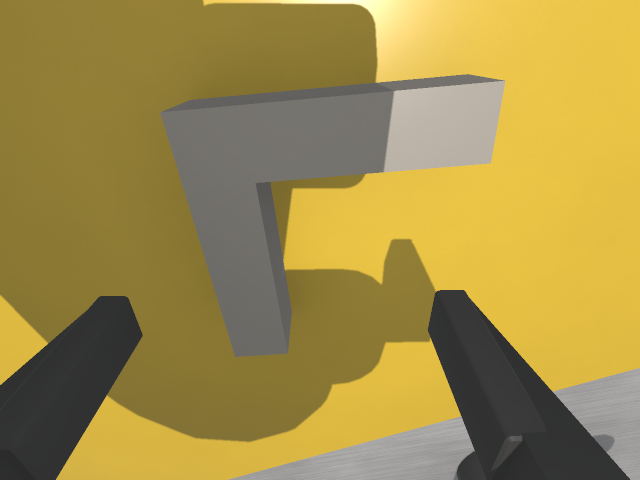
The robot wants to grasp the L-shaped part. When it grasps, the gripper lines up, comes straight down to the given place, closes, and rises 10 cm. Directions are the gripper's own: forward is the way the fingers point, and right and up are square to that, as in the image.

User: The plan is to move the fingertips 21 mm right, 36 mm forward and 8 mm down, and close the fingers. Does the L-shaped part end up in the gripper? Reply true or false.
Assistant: false

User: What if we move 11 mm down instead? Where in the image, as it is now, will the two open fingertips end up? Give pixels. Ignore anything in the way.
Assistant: [149, 346] and [425, 341]

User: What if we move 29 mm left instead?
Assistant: [28, 319] and [320, 314]

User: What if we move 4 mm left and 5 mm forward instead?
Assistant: [129, 303] and [409, 298]
